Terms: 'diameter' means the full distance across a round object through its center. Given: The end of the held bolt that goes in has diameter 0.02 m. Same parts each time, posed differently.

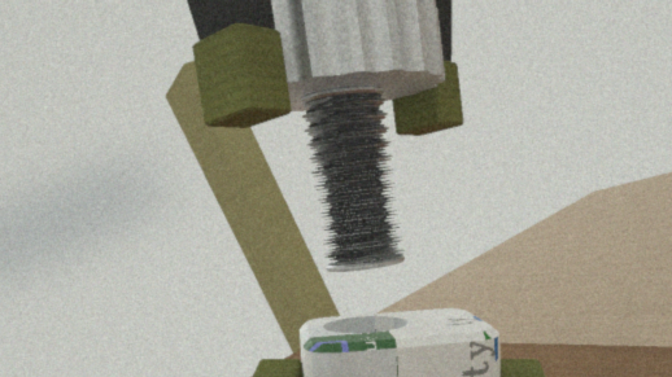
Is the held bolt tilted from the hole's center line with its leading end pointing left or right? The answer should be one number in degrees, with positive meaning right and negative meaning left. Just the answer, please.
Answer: +4.8
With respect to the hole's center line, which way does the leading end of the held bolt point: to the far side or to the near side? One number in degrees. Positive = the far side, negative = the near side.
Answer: -1.5

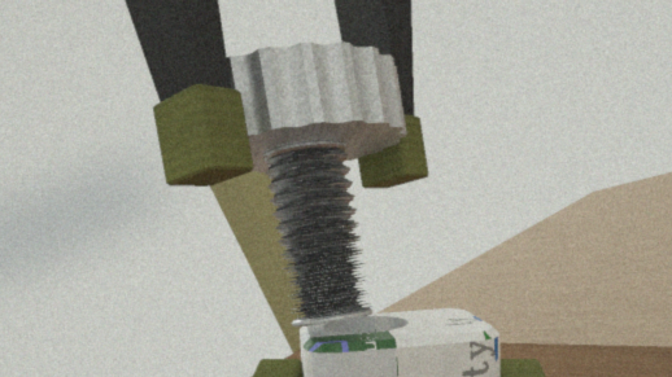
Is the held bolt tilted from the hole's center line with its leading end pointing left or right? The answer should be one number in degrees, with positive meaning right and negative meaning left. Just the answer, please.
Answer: +6.0
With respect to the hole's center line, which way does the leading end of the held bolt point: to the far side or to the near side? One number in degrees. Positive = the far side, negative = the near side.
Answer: -8.4

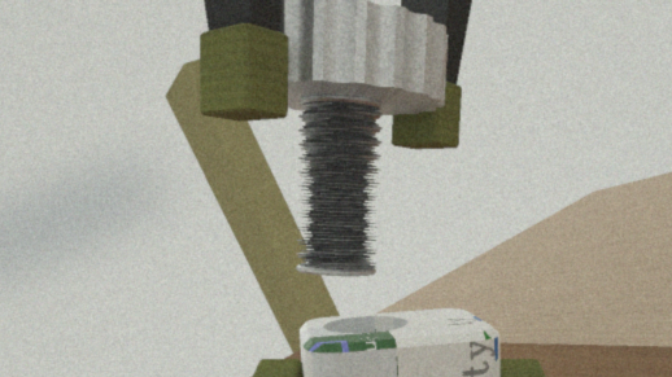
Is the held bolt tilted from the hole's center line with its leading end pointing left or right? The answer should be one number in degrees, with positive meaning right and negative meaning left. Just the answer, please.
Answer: -5.1
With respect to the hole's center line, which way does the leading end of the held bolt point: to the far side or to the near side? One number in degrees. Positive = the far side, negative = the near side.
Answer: -1.8

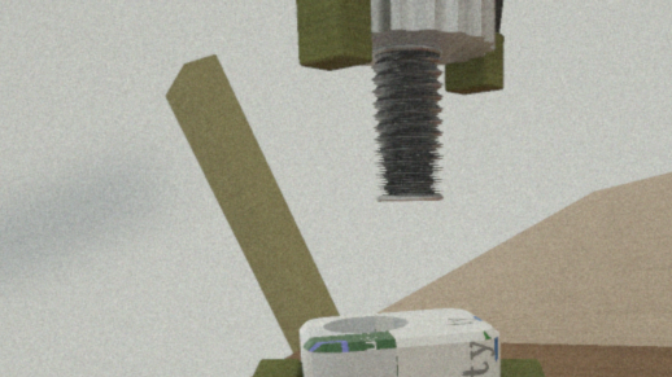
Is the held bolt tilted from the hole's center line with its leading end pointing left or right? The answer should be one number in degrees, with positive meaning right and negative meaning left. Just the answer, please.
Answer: -1.1
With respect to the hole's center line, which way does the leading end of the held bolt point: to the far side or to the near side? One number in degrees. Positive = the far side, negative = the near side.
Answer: -1.3

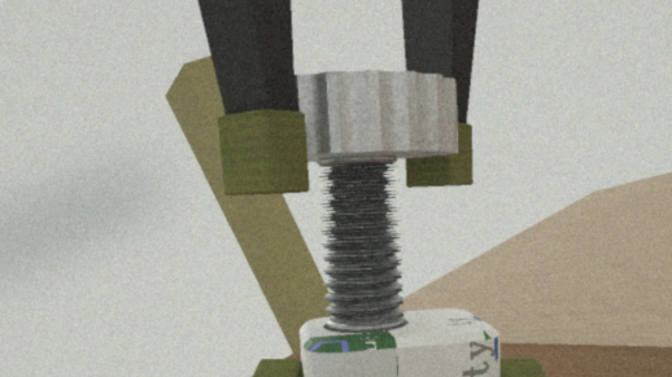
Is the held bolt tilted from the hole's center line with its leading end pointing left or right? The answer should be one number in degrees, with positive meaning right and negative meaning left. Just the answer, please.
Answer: 0.0
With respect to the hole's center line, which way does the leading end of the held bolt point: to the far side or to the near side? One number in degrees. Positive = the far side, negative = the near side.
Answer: 0.0

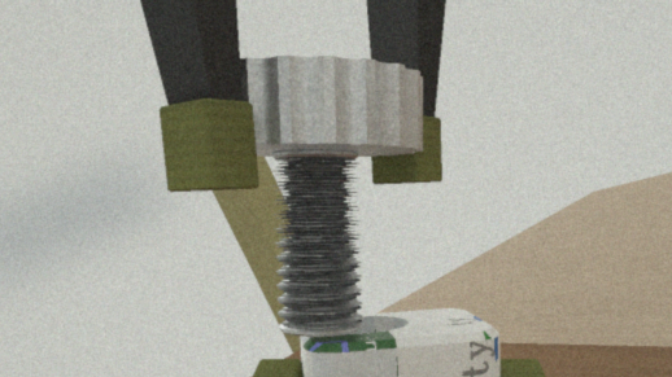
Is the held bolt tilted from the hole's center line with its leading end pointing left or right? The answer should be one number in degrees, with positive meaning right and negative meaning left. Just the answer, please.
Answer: -1.9
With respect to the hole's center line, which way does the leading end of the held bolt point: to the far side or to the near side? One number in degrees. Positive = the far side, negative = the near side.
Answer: -0.7

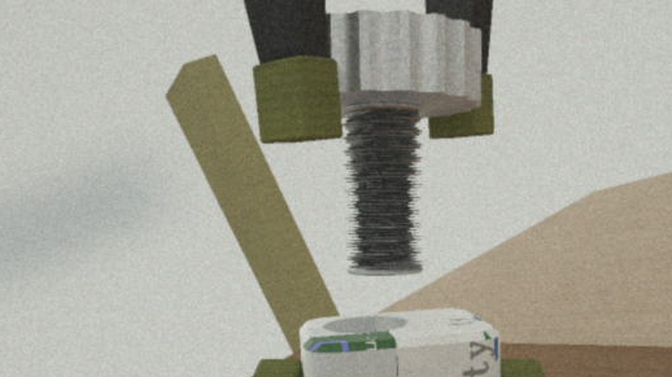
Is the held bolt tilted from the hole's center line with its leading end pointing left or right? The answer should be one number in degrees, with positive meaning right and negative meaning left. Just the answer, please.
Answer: -1.8
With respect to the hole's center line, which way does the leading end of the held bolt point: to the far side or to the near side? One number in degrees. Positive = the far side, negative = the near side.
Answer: -2.1

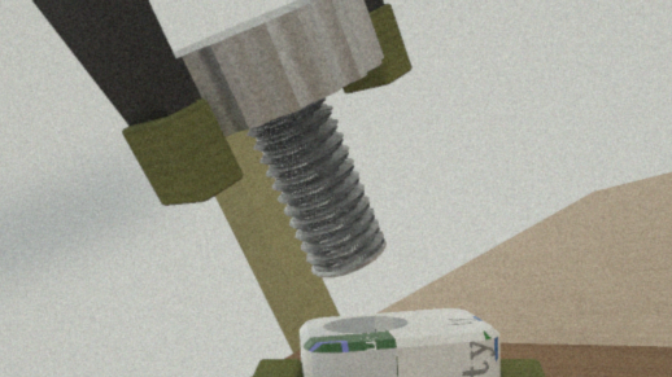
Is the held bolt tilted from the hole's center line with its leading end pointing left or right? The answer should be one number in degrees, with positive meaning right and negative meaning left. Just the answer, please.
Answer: +18.8
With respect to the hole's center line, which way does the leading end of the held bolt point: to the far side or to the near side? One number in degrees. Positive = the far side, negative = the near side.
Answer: +16.9
